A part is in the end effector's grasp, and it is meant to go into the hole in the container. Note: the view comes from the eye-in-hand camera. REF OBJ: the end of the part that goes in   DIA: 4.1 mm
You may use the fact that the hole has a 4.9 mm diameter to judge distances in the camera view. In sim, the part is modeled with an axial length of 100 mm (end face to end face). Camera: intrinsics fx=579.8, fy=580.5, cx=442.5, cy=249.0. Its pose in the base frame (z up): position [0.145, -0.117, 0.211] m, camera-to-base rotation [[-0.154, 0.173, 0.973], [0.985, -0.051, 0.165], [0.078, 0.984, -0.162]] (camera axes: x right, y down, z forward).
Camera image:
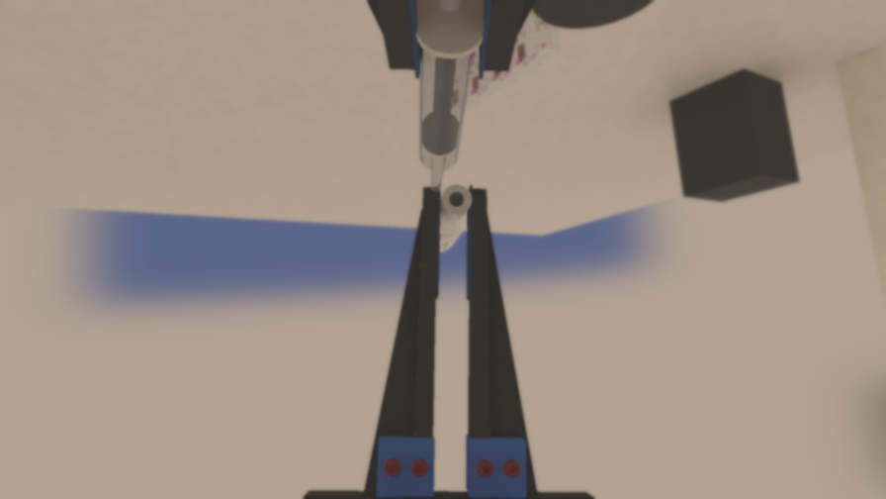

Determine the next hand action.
Swing the part's tail end 12.0° down in the image, pivoting on its tip. Shift the part 0.0066 m right and 0.0037 m down in the image. Then slide it straight in.
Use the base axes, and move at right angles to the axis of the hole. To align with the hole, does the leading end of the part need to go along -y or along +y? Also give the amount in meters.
+y, 0.0064 m
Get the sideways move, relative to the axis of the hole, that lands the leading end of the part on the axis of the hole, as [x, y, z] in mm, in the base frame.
[-0.3, 6.4, 4.2]
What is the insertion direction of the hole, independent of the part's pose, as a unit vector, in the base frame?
[0.99, 0.10, -0.08]
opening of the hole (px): (456, 199)
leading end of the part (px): (436, 187)
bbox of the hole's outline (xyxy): [449, 191, 464, 206]
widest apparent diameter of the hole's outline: 15 px
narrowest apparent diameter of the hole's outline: 15 px
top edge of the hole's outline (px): (456, 191)
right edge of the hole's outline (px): (464, 199)
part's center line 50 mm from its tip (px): (442, 104)
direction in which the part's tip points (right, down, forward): [-0.04, 0.29, 0.96]
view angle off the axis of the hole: 11.0°
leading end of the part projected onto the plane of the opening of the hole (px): (436, 187)
